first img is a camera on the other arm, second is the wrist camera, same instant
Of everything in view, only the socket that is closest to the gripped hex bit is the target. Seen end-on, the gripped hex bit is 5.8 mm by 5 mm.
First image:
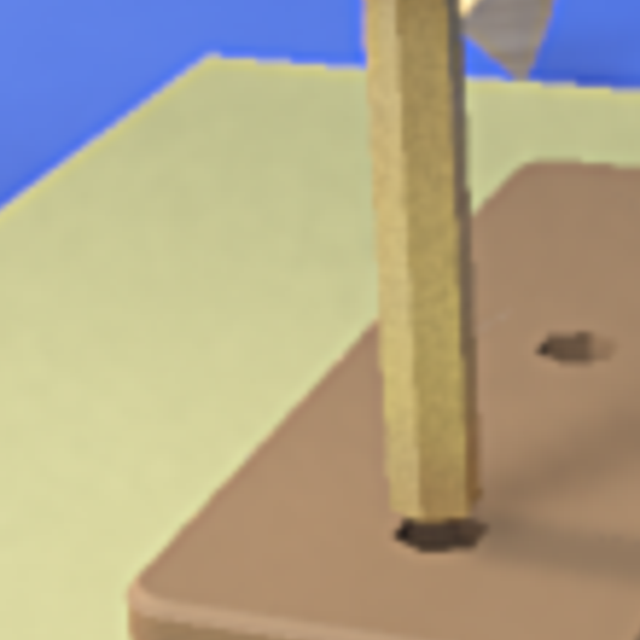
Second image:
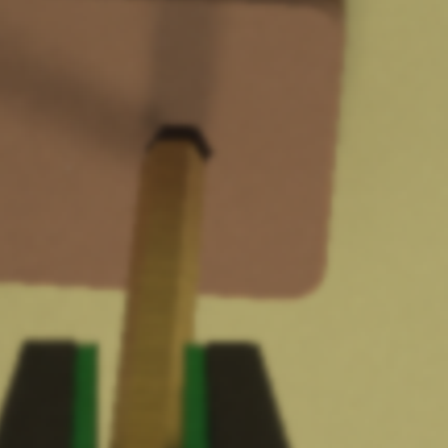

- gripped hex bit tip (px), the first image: (436, 506)
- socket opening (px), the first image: (440, 532)
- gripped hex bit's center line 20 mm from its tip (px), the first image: (422, 201)
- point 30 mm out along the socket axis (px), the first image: (428, 63)
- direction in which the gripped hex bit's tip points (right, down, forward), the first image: [0.05, 0.90, 0.43]
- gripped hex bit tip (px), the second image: (173, 162)
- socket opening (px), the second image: (179, 150)
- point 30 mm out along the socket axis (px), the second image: (157, 355)
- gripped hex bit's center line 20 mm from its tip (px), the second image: (161, 298)
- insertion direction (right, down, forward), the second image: [0.11, -0.53, 0.84]
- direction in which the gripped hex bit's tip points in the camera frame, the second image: [0.10, -0.55, 0.83]
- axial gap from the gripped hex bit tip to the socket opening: 1.5 mm
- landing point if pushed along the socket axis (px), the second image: (174, 153)
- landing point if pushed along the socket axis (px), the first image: (436, 528)
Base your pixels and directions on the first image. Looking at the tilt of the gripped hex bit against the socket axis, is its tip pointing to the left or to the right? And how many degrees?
1.1° right
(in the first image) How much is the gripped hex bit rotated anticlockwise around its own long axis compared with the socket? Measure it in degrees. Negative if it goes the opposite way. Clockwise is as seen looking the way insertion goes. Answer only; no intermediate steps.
1.0
